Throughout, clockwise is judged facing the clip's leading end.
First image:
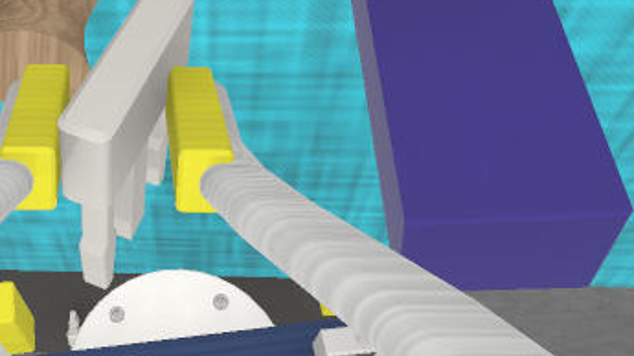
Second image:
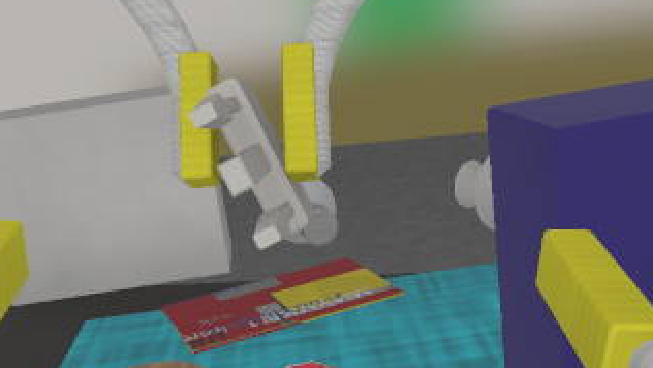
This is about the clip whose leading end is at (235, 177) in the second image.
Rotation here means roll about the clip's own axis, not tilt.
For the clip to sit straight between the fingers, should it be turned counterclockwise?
No
